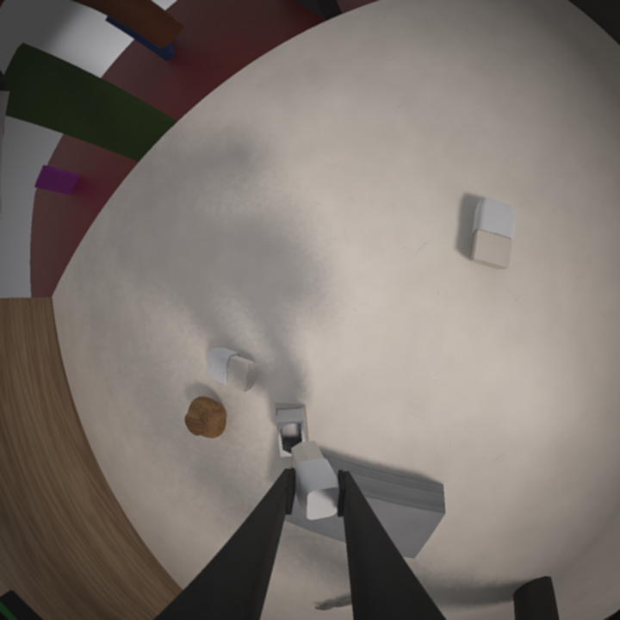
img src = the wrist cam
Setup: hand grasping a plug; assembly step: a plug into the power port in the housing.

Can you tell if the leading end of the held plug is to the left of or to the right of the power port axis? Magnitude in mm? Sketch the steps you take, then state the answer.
Leading end at x=302, y=457, power port at x=291, y=439
Gap along the axis ≈ 26.3 mm
Pushed straight in, it lands at x=301, y=436
Its miss has a component of 9.9 px to the right
Scale that way ≈ 1.57 px/mm
Offset = 9.9 / 1.57 = 6.3 mm
Final answer: 6.3 mm right
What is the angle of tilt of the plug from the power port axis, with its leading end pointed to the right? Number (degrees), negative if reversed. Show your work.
Leading end at x=302, y=457
30 mm back along its center line: x=318, y=493
If it were straight, that would be at x=305, y=489
The difference has a component of 13.1 px to the right
At about 2.19 px/mm, that's 13.1 / 2.19 = 6.0 mm
Its tail end leans asin(6.0 / 30) = 12° that way, so its leading end points to the left
Final answer: -12
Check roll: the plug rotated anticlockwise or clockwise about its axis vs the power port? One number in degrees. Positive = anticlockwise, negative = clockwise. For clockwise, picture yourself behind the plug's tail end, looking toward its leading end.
-5
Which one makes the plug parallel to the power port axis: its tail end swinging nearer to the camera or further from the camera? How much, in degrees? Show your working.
Leading end at x=302, y=457
30 mm back along its center line: x=318, y=493
If it were straight, that would be at x=305, y=489
The difference has a component of 5.8 px further from the camera
At about 1.57 px/mm, that's 5.8 / 1.57 = 3.7 mm
Its tail end leans asin(3.7 / 30) = 7° that way, so its leading end points nearer to the camera
Final answer: 7° nearer
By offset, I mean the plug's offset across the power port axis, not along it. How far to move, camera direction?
2.0 mm away from the camera.
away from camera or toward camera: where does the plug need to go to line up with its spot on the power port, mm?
away from camera, 2.0 mm
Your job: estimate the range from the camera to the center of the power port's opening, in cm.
18.1 cm
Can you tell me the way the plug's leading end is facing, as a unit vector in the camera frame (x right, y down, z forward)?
[-0.25, -0.11, 0.96]
